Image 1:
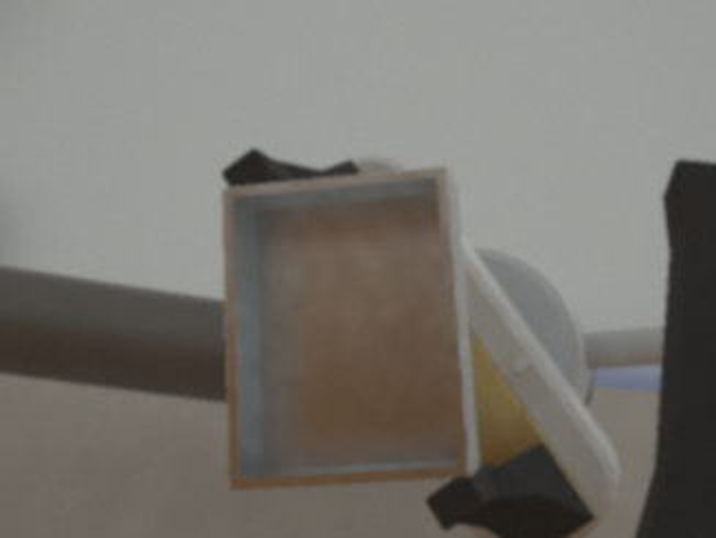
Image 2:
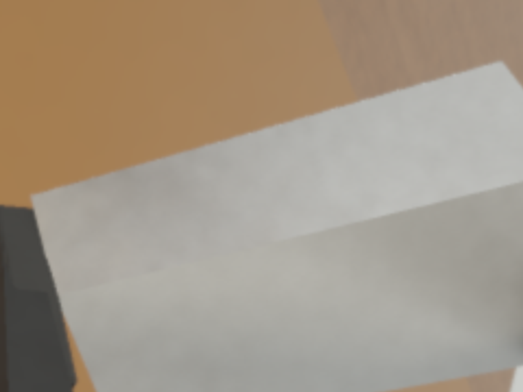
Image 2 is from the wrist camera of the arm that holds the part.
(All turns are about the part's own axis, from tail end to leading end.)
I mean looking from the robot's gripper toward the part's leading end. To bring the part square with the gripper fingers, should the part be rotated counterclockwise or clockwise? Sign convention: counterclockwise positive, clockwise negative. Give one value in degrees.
-30
